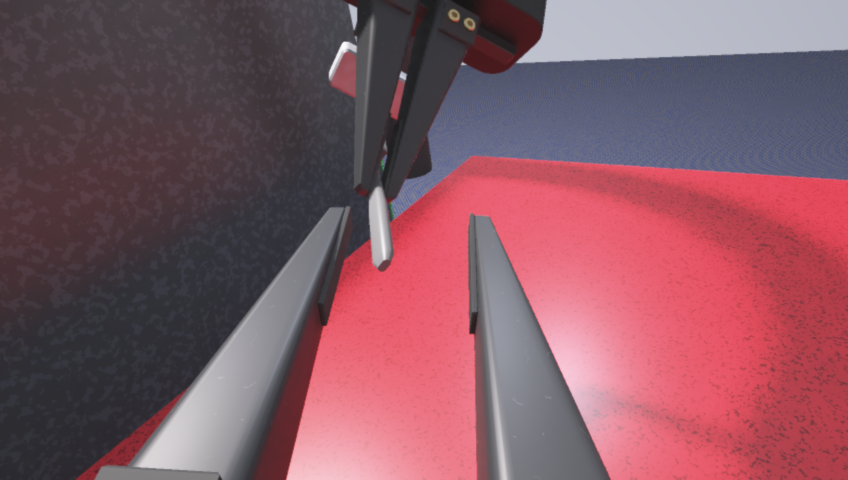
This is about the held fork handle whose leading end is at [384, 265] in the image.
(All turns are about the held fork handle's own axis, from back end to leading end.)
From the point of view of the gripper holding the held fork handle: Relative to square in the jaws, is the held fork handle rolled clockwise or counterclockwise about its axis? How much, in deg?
counterclockwise, 10 deg
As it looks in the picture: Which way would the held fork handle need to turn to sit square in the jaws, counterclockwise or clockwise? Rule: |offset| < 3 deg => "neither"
counterclockwise
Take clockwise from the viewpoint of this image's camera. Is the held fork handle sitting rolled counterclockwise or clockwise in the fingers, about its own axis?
clockwise
